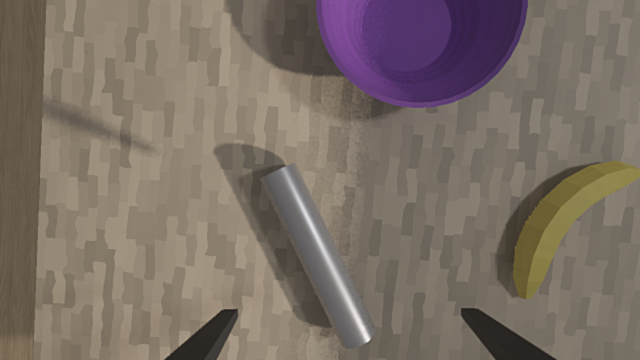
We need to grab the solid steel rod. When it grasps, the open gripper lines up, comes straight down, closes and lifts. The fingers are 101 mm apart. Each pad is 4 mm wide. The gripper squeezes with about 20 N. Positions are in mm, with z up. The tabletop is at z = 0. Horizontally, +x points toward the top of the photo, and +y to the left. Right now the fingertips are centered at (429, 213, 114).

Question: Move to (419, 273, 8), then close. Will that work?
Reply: No.

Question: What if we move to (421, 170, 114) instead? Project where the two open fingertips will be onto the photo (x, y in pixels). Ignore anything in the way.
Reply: (332, 331) and (556, 330)

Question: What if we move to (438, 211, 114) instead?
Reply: (241, 293) and (465, 292)
